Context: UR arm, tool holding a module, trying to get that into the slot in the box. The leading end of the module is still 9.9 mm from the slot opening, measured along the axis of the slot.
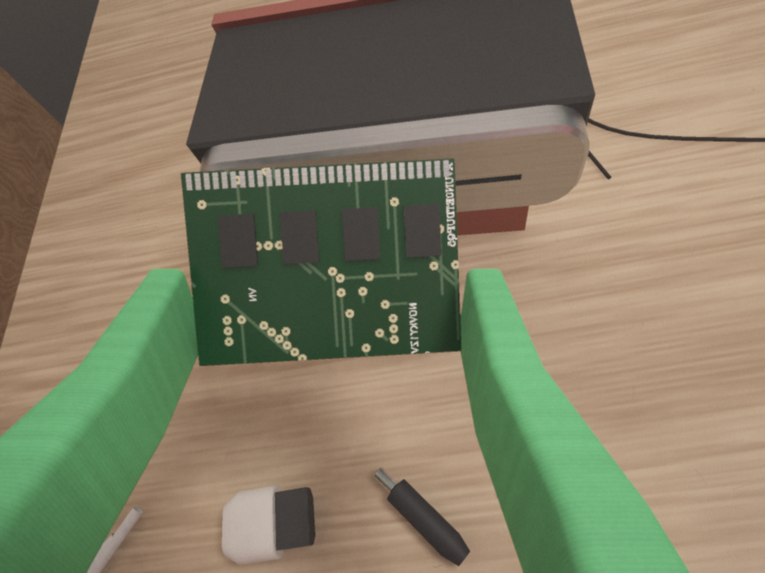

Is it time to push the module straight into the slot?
Not yet. Swing the module's back end 6° left and 33° closer to the camera, pivoting on its leading end. Turn it 11° counterclockwise, as seen from its back end. Move the module 21 mm right and 19 mm farther from the camera. Then slide it straight in.

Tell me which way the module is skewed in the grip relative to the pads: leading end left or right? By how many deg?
left, 3°

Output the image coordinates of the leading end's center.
(318, 165)

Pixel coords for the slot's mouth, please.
(403, 188)

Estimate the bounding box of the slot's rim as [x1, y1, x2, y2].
[295, 174, 519, 201]

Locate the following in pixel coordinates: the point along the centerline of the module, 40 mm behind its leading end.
(329, 338)

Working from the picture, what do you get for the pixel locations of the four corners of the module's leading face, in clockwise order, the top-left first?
(185, 172), (450, 158), (448, 159), (187, 173)

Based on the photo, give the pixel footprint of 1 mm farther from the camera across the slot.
2.3

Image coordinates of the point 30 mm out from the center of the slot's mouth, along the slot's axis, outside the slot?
(404, 286)

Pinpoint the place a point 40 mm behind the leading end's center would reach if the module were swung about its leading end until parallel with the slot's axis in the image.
(301, 330)

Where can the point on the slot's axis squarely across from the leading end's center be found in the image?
(403, 218)

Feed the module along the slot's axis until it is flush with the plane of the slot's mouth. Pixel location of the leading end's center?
(321, 133)

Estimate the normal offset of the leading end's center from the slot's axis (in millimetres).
28 mm

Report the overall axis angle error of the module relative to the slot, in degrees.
33°
